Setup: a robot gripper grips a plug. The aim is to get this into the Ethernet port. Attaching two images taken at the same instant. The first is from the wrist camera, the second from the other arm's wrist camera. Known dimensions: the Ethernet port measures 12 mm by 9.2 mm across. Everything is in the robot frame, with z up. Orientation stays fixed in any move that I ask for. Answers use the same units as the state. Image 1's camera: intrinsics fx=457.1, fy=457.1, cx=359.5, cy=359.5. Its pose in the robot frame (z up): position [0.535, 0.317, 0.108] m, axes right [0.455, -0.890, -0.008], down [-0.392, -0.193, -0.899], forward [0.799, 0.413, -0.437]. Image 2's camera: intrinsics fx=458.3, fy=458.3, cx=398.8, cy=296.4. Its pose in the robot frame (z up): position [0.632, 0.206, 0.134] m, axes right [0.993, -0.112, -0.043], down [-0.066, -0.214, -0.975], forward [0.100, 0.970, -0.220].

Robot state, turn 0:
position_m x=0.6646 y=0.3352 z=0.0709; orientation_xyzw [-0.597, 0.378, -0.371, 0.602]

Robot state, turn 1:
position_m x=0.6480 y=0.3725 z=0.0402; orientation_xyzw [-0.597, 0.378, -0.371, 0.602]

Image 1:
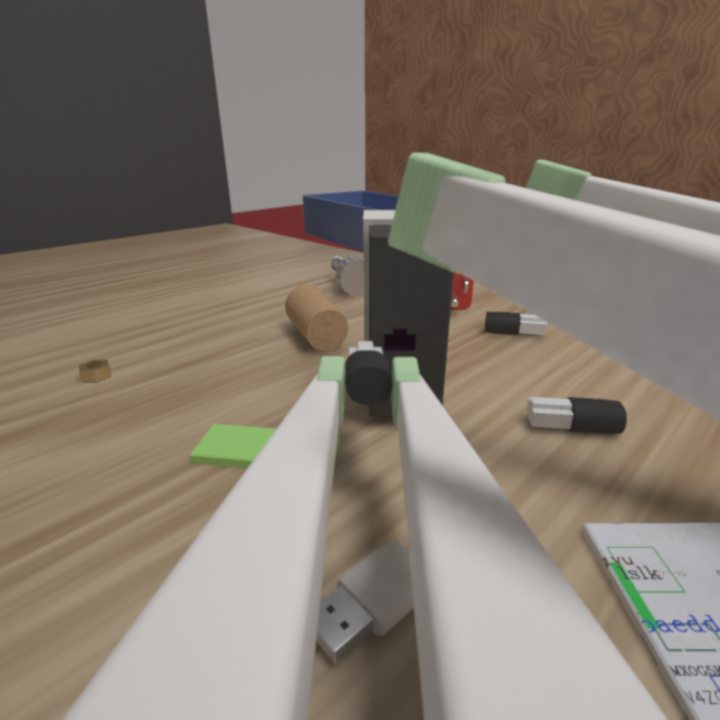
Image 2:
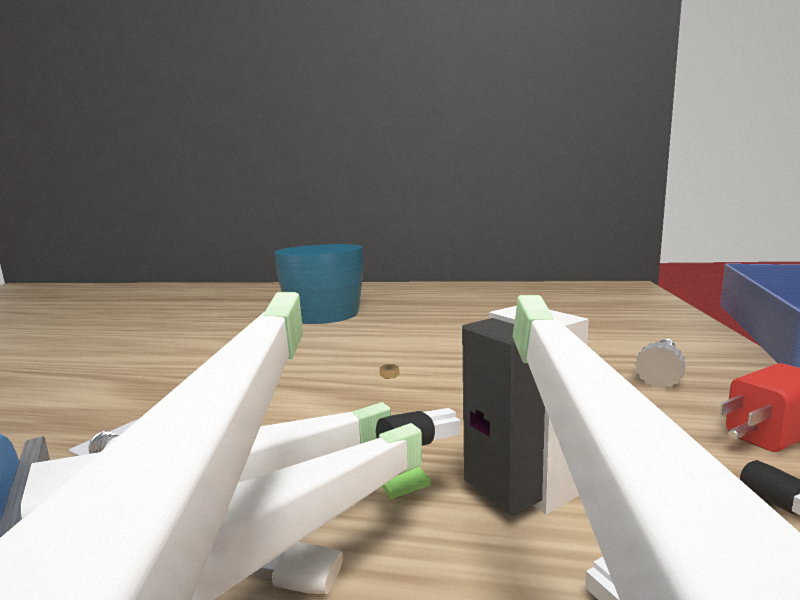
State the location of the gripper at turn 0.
x=0.6646 y=0.3352 z=0.0709
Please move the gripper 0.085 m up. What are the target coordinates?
x=0.6480 y=0.3725 z=0.1252
